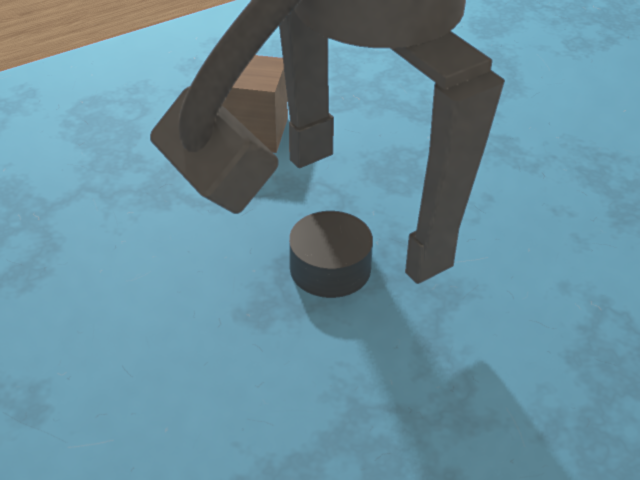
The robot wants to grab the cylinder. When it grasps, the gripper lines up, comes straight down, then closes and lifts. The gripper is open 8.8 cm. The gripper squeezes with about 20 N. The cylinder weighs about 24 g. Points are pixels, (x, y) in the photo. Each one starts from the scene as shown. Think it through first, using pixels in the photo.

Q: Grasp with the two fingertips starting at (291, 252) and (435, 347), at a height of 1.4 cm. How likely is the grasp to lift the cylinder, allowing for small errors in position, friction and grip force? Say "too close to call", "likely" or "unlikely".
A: Way in: a finger hits the cylinder at (304, 232).
Answer: unlikely

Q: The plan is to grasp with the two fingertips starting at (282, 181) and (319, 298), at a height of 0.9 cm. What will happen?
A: Way in: clear.
The fingers overlap it by 1.1 cm from their tips.
Width at the pads: 3.9 cm
Once gripped, the pads press on it about 10° from head-on.
Weight: about 24 g
Center of mass: (330, 253), 1.2 cm horizontally from the middle of where it's gripped
The pads can hold that.
Answer: It's held firmly, and lifts cleanly.

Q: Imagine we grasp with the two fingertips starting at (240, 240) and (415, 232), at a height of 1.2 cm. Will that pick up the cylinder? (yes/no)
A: Way in: clear.
The fingers overlap it by 0.9 cm from their tips.
Width at the pads: 4.0 cm
Once gripped, the pads press on it about 5° from head-on.
Weight: about 24 g
Center of mass: (330, 253), 1.1 cm horizontally from the middle of where it's gripped
The pads can hold that.
Answer: yes

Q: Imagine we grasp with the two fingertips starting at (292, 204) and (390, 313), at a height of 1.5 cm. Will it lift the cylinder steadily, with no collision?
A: Way in: clear.
The fingers overlap it by 0.6 cm from their tips.
Width at the pads: 4.0 cm
Once gripped, the pads press on it head-on.
Weight: about 24 g
Center of mass: (330, 253), 0.0 cm horizontally from the middle of where it's gripped
The pads can hold that.
Answer: Yes.

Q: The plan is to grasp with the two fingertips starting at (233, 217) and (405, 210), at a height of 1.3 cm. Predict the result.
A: Way in: clear.
The fingers overlap it by 0.7 cm from their tips.
They meet a corner or a slope.
That's too steep for friction to hold.
Answer: It slips out as the fingers close.

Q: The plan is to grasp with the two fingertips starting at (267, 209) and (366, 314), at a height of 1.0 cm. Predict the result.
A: Way in: clear.
The fingers overlap it by 1.1 cm from their tips.
Width at the pads: 4.0 cm
Once gripped, the pads press on it head-on.
Weight: about 24 g
Center of mass: (330, 253), 0.9 cm horizontally from the middle of where it's gripped
The pads can hold that.
Answer: It's held firmly, and lifts cleanly.
